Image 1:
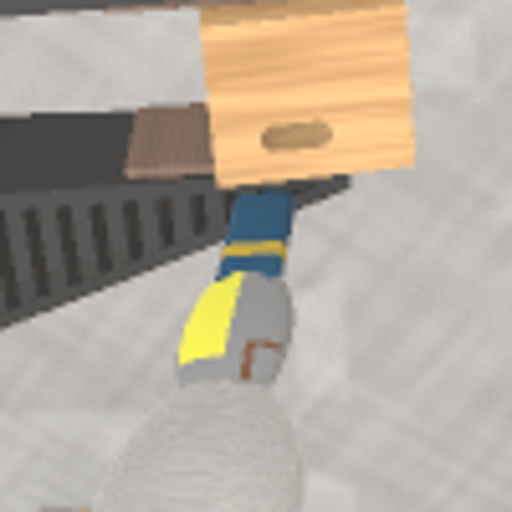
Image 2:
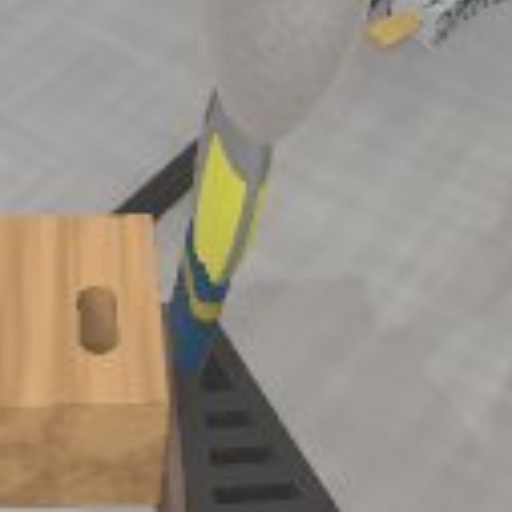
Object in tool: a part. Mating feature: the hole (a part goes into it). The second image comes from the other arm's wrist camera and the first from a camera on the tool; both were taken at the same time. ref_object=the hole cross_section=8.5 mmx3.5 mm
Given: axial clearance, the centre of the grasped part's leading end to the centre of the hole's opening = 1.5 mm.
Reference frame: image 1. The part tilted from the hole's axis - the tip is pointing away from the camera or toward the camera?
Toward
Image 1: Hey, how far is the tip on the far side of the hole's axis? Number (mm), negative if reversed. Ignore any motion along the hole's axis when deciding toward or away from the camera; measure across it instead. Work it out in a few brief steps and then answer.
Image 1: tip at (265, 201), hole at (296, 136)
Image 2: tip at (185, 342), hole at (97, 319)
Let g be the gap along the axis, d the offset away from image 1's camera, and s the offset to the right in image 1
s ≈ -4.6 mm
In image 1 it looks 7.0 mm out along the axis: 0.47 g + 0.88 d + 0.02 s = 7.0
In image 2 it looks -2.0 mm out along the axis: 0.65 g + 0.07 d + 0.75 s = -2.0
Solving: g = 1.4 mm, d = 7.3 mm
So: 7.3
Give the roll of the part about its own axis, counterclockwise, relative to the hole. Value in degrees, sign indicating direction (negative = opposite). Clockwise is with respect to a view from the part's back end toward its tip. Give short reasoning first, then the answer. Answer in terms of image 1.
Across its tip, its midline runs from (235, 204) to (296, 199)
Matched to the hole, that would run from (234, 202) to (296, 201)
So it's rolled about 5° counterclockwise
So: 5
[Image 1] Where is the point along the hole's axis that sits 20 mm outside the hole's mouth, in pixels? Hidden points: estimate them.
(310, 222)
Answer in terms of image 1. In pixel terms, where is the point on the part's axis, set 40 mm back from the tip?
(217, 422)
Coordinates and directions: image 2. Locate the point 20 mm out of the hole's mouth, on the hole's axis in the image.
(102, 162)
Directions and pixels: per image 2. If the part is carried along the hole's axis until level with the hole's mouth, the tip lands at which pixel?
(184, 352)
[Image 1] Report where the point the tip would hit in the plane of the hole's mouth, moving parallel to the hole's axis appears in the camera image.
(264, 195)
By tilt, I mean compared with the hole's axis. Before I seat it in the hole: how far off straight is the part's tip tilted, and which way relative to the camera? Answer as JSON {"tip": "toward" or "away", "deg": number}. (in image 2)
{"tip": "away", "deg": 10}
